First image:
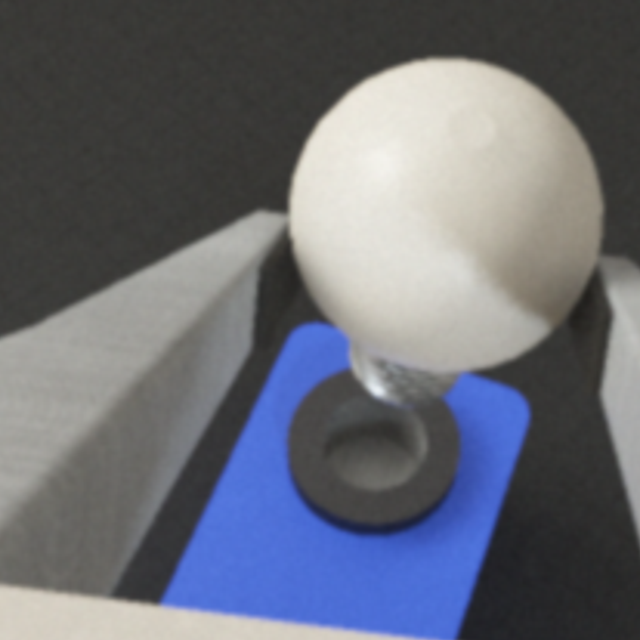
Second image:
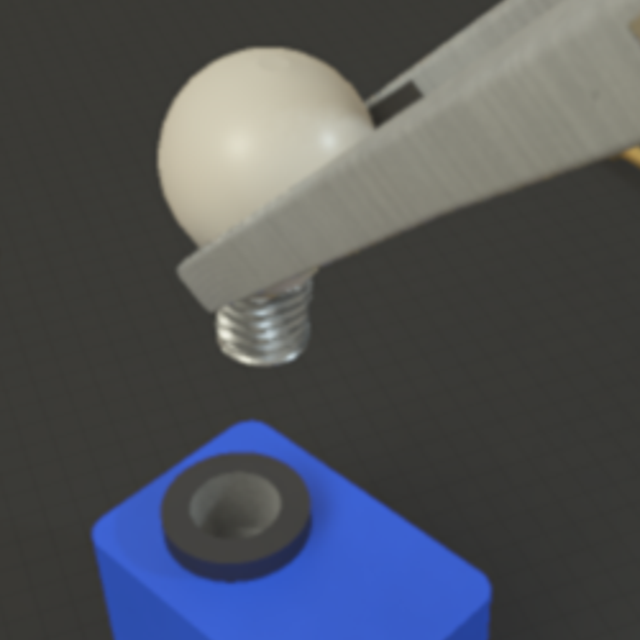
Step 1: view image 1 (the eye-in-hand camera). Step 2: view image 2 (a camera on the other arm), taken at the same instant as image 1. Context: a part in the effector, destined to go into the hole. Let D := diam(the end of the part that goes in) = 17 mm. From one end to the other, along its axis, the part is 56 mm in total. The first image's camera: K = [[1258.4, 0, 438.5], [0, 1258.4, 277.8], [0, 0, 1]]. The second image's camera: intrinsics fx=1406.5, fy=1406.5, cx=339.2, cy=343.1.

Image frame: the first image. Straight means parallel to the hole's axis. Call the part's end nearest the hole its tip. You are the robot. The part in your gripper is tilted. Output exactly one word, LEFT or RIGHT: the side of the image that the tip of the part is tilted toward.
LEFT
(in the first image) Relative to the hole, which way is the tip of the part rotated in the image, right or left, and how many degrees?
Left, 3 degrees
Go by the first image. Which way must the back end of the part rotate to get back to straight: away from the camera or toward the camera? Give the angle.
Away from the camera, 4°
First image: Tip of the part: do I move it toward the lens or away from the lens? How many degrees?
Toward the lens, 4°
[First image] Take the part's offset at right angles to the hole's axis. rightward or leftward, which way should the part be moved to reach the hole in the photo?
leftward
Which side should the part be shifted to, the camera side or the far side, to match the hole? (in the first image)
The far side, 8 mm.
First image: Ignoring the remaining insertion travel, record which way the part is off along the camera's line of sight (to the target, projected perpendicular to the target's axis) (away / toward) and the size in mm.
Toward, 8 mm
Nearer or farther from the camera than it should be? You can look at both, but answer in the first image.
nearer
